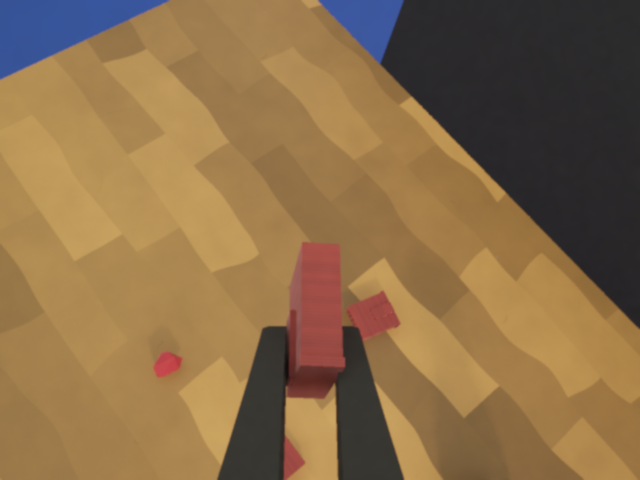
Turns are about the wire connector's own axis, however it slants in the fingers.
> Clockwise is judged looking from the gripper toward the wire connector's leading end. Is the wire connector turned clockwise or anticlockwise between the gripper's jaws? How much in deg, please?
clockwise, 8°
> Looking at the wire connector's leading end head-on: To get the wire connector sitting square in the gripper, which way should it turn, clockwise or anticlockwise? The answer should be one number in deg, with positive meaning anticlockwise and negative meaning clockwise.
-8
